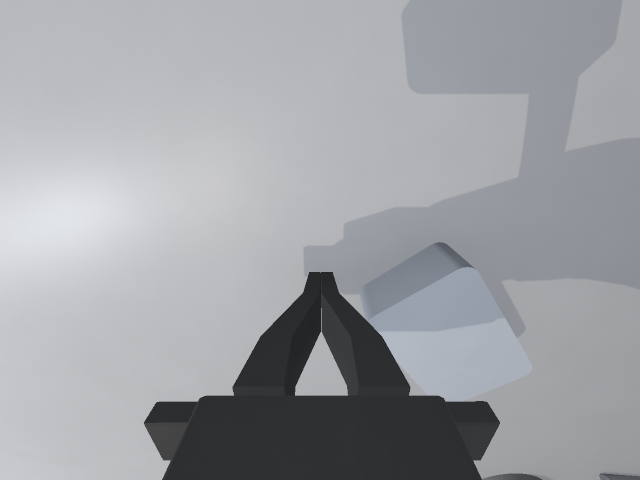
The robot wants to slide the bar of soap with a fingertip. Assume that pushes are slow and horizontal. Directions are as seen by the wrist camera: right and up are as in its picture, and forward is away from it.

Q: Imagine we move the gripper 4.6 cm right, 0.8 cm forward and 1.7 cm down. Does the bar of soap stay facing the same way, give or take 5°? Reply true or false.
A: true

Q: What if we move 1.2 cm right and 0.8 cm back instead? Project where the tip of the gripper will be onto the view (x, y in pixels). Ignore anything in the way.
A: (345, 293)

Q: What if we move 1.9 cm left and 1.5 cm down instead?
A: (285, 319)
